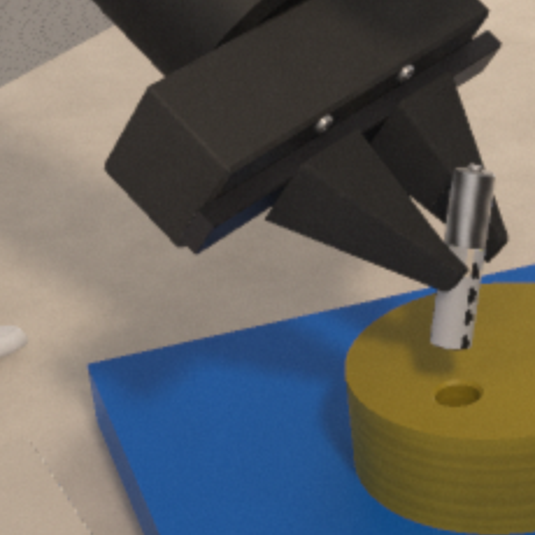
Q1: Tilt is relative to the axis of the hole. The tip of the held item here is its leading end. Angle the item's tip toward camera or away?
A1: away
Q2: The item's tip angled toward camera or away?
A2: toward
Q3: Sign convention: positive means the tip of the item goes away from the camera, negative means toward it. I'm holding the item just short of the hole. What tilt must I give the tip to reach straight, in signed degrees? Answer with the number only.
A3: 18
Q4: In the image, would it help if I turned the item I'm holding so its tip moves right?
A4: Yes
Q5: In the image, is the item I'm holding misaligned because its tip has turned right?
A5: No
